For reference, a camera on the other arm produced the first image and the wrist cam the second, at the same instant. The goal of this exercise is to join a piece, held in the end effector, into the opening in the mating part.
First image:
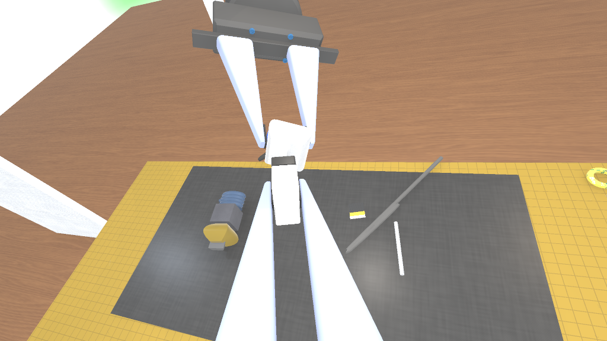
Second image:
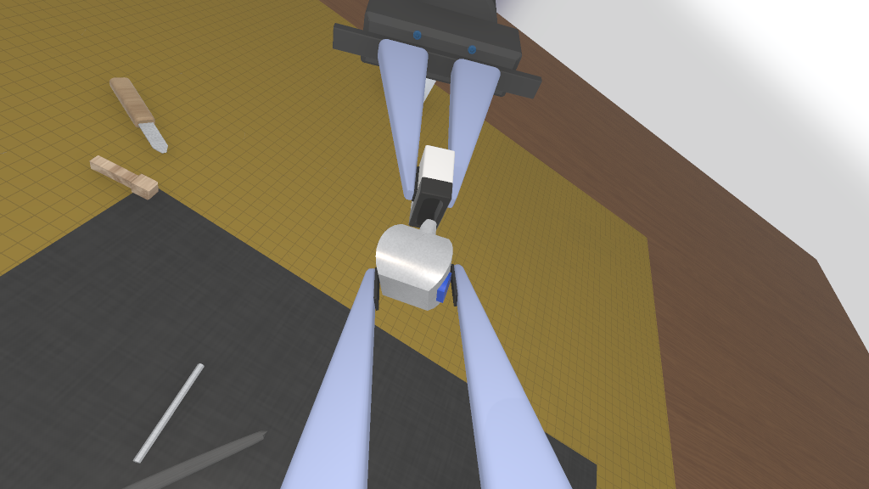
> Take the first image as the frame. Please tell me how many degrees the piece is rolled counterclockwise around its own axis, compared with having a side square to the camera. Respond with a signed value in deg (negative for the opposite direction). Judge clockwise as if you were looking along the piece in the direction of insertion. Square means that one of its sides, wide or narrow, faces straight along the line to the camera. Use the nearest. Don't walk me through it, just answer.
-9.3
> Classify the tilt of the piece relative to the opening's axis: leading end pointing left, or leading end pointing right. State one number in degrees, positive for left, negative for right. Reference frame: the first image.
15.3
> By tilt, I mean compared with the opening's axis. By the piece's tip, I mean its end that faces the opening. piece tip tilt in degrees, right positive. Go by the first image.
-15.3
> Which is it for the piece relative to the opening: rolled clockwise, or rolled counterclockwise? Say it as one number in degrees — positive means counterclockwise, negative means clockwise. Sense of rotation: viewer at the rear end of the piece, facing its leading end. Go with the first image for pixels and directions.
11.6
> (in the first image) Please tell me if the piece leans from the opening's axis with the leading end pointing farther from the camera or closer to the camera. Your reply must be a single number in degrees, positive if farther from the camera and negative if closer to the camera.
-1.1
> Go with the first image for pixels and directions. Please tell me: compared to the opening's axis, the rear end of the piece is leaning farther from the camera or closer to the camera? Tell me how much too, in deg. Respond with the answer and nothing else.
Farther, 1.1°
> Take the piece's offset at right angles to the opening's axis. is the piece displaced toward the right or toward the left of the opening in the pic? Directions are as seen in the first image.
toward the left
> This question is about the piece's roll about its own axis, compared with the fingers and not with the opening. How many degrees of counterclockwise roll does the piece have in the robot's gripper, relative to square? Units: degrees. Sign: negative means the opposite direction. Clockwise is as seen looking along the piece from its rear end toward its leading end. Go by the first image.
-0.7
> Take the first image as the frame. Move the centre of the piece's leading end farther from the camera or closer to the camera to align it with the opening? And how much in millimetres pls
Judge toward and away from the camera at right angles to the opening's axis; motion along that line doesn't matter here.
Farther, 3 mm
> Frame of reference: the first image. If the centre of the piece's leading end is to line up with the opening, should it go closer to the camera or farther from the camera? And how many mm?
Farther, 3 mm
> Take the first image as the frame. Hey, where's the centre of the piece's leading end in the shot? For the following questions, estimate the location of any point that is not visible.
(281, 161)
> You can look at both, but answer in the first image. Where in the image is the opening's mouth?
(284, 175)
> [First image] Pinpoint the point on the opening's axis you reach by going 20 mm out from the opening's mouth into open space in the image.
(283, 156)
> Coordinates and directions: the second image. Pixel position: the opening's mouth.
(428, 213)
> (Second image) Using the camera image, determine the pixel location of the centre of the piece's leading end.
(430, 230)
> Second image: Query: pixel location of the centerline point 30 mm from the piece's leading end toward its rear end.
(404, 291)
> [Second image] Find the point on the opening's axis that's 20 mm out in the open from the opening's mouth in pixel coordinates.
(424, 253)
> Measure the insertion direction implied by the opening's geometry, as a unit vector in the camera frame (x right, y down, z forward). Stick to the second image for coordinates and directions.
[0.08, -0.88, 0.46]
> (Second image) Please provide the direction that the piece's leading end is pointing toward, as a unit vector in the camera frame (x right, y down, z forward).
[0.34, -0.81, 0.47]
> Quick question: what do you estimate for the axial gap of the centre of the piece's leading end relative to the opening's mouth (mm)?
11 mm
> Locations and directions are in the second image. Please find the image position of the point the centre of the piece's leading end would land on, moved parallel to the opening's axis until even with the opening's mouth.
(432, 210)
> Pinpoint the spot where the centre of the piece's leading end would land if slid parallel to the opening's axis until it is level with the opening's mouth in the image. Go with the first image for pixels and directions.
(282, 171)
